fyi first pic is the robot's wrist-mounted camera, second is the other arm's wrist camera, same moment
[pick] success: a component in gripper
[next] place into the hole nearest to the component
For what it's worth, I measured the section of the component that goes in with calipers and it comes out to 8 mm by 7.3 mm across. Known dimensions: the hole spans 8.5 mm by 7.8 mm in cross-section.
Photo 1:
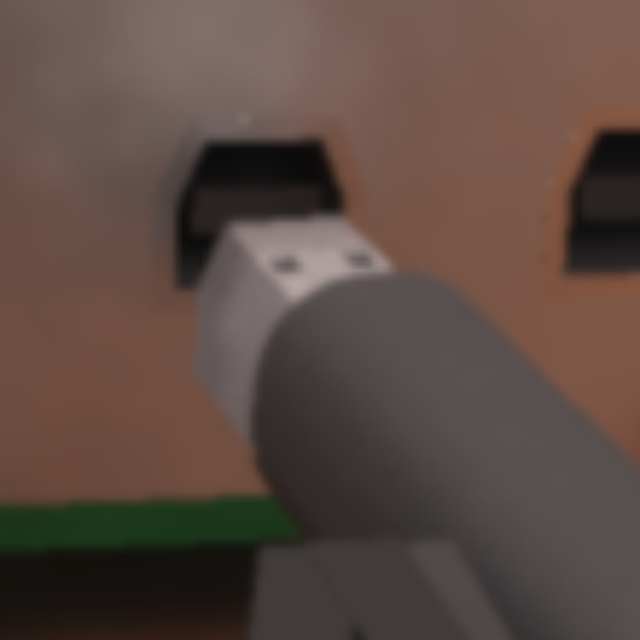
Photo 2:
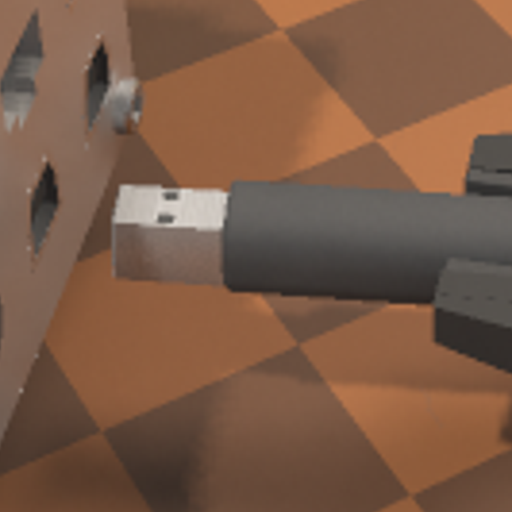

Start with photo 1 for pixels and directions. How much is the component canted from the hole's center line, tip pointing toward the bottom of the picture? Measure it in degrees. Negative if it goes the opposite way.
-1
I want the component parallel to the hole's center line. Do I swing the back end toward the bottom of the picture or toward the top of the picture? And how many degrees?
up, 1°
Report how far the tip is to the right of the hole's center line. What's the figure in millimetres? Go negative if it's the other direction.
-0.8
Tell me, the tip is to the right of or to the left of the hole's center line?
left
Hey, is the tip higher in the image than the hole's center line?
no
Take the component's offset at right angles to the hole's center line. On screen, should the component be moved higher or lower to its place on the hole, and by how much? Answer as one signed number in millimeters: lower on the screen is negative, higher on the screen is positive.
+1.0 mm
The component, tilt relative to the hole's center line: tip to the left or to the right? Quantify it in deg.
left, 7°
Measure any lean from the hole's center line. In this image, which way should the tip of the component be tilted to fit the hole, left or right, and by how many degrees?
Right, 7 degrees
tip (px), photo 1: (279, 293)
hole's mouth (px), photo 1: (260, 214)
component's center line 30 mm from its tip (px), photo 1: (523, 572)
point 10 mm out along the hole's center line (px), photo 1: (303, 283)
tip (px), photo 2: (117, 227)
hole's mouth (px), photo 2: (43, 205)
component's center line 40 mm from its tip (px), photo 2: (495, 253)
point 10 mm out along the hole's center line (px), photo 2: (132, 217)
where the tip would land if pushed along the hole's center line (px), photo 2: (42, 217)
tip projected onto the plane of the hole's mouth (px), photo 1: (244, 235)
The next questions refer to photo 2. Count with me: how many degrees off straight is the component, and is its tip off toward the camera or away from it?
5 degrees, toward the camera.
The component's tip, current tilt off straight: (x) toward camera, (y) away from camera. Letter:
x
